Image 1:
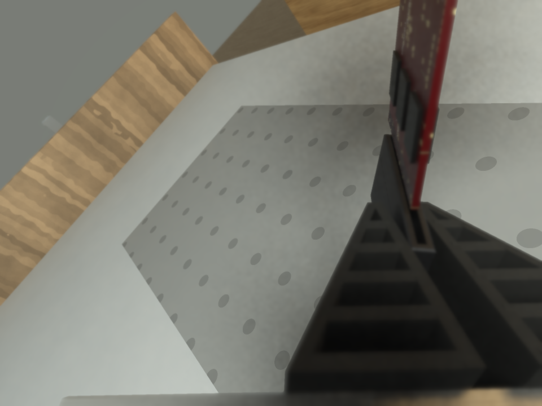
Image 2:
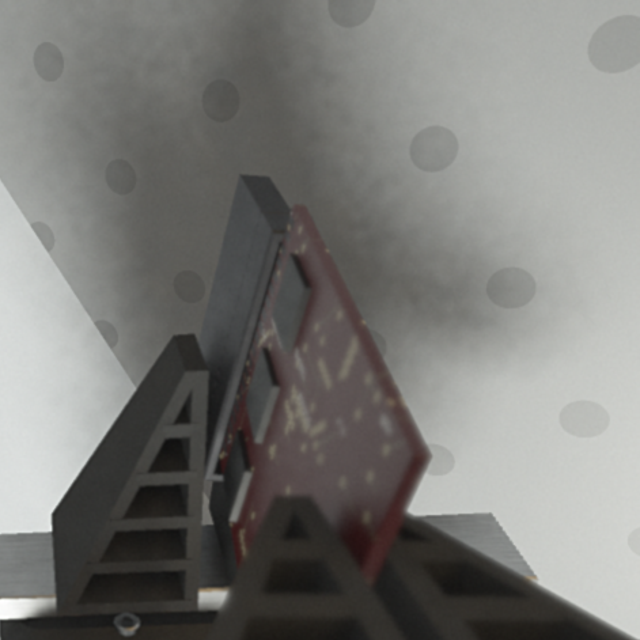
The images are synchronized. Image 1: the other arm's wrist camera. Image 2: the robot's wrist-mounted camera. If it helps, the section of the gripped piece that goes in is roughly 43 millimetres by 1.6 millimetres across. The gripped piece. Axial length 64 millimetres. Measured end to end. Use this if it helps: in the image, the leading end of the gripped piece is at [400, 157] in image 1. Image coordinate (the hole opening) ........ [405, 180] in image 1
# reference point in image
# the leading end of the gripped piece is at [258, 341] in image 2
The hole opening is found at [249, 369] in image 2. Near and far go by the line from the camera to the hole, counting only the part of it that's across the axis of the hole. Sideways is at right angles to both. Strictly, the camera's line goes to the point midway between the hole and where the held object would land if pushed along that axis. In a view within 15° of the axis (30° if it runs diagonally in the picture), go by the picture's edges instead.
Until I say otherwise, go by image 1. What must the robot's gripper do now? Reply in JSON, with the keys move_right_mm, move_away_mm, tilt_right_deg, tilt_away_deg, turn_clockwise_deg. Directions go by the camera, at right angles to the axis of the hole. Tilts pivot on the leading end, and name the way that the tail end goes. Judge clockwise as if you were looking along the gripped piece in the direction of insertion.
{"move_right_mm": 2.6, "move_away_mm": -6.0, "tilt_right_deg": 6, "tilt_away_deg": 0, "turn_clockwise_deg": -1}
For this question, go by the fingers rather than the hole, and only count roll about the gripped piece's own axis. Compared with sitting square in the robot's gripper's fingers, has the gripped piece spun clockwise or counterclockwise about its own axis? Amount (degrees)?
5° clockwise
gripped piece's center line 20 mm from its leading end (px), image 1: [410, 80]
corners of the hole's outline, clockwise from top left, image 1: [390, 136], [397, 136], [427, 244], [417, 243]
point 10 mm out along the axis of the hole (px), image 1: [415, 146]
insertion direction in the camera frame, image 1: [0.00, 0.76, 0.65]
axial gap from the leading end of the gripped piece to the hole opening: 2.6 mm
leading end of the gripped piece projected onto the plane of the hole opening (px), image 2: [254, 333]
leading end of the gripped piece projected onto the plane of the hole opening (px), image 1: [398, 165]
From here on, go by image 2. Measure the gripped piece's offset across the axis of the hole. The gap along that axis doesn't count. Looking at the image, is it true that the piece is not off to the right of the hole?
No
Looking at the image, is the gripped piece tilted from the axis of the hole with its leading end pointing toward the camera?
no
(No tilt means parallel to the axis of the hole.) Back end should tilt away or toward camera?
away
